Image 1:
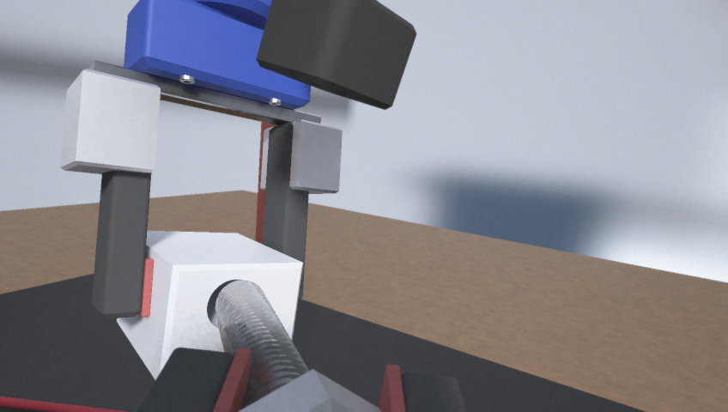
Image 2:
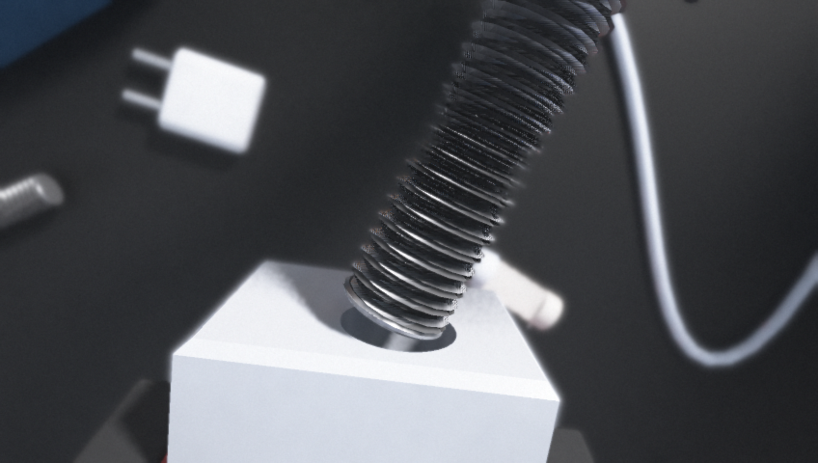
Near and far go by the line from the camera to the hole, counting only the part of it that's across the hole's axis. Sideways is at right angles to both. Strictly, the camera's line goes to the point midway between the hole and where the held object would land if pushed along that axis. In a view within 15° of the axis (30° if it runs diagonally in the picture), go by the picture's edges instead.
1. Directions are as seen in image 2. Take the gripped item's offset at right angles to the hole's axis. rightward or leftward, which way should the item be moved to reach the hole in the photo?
rightward

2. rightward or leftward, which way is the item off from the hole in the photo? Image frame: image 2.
leftward

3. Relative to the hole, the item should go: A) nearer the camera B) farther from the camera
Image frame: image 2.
B

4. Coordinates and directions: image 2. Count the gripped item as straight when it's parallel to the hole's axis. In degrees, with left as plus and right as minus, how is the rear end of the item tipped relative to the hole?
-19°
